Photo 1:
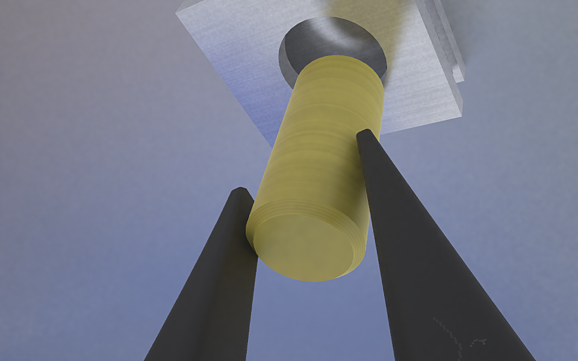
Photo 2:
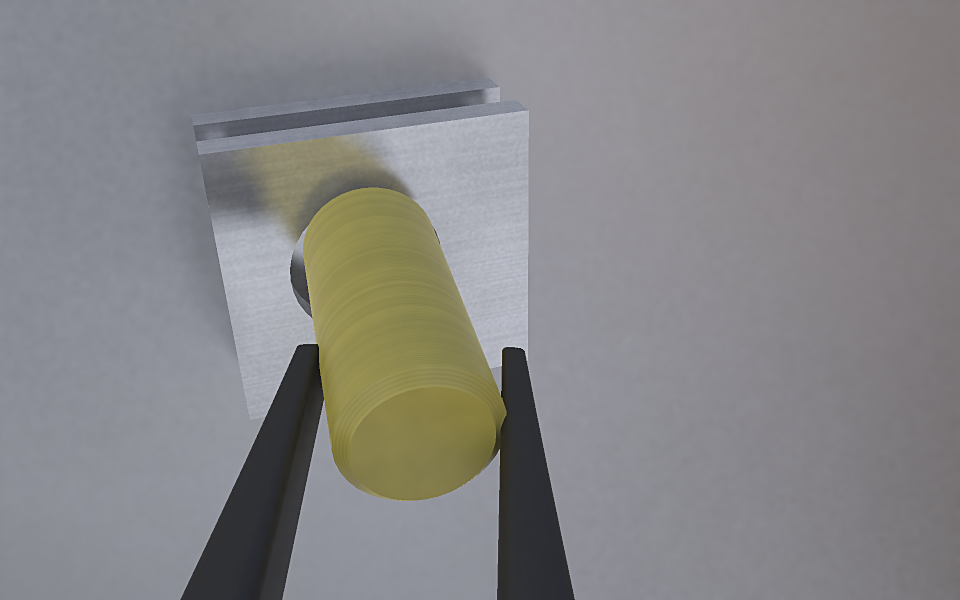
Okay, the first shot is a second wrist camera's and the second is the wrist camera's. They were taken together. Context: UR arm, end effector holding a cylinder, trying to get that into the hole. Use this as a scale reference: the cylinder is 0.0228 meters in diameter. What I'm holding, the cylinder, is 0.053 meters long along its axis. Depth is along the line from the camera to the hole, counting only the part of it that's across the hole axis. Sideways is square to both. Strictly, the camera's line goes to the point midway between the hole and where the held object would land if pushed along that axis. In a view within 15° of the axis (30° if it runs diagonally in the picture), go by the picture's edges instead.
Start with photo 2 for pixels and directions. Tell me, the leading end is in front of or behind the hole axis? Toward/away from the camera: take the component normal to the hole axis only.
in front

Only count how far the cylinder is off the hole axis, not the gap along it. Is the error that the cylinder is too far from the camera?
No

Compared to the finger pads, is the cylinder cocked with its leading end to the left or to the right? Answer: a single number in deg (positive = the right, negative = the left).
-15.4

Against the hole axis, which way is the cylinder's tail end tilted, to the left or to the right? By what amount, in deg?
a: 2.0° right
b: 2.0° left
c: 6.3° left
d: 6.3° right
c

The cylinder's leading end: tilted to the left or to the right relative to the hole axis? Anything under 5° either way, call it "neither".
right

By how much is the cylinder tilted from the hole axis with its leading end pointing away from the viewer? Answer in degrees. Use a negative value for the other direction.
-1.3

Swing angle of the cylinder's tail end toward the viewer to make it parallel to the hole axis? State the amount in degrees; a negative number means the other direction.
1.3

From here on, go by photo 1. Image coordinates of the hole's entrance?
x=331, y=65

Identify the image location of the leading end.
x=339, y=90

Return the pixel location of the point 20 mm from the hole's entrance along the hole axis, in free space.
x=314, y=117

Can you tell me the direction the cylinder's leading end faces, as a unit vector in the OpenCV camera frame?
[0.20, -0.67, 0.72]

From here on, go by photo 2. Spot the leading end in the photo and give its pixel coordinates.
x=368, y=241

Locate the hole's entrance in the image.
x=367, y=267

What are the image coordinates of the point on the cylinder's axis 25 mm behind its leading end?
x=390, y=321

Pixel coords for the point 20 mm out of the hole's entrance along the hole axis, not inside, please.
x=395, y=321

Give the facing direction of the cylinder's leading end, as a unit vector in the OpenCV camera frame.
[-0.23, -0.54, 0.81]

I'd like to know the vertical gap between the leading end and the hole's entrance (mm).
2.5

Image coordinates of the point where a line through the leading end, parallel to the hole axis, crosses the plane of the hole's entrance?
x=365, y=236

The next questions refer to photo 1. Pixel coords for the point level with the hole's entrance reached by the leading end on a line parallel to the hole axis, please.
x=341, y=84

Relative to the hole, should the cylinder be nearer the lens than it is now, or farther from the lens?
Nearer

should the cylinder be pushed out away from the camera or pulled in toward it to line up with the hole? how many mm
pulled in toward the camera, 4.8 mm
